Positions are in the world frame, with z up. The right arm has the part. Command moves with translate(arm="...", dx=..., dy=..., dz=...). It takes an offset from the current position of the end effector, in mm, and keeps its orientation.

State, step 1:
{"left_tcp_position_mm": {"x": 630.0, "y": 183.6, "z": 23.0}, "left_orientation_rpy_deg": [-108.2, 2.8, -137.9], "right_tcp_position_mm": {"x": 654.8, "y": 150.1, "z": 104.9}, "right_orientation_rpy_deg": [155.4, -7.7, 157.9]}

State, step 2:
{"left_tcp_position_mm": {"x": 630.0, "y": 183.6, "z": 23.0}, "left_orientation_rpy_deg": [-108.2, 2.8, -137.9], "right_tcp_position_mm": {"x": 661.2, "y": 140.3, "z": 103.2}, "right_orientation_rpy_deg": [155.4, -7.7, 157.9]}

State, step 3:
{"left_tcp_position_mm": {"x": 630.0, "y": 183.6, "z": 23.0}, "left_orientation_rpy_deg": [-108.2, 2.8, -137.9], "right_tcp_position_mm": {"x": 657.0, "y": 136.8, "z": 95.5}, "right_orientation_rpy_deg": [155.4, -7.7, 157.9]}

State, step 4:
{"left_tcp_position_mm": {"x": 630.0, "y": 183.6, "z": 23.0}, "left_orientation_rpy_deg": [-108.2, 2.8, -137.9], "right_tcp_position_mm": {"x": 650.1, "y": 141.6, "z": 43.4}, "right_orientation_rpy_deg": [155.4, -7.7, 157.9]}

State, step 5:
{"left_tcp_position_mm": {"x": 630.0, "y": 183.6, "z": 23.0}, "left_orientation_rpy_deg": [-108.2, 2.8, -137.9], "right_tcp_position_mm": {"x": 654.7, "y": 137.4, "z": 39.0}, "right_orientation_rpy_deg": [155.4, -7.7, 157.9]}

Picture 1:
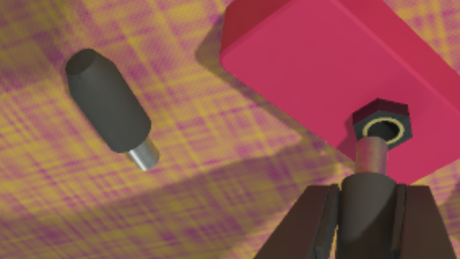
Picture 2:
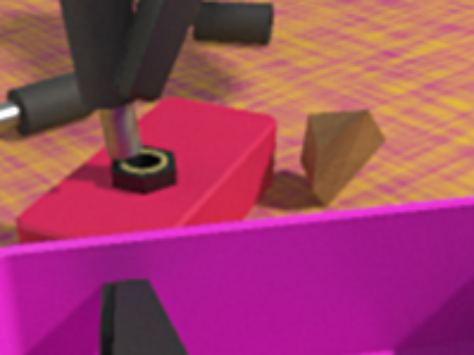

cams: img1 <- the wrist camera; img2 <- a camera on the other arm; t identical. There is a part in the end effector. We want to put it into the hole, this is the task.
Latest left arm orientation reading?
[-108.2, 2.8, -137.9]
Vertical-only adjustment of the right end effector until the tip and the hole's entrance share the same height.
translate(arm="right", dx=0.0, dy=0.0, dz=-0.6)
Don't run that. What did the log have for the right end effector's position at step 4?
{"x": 650.1, "y": 141.6, "z": 43.4}
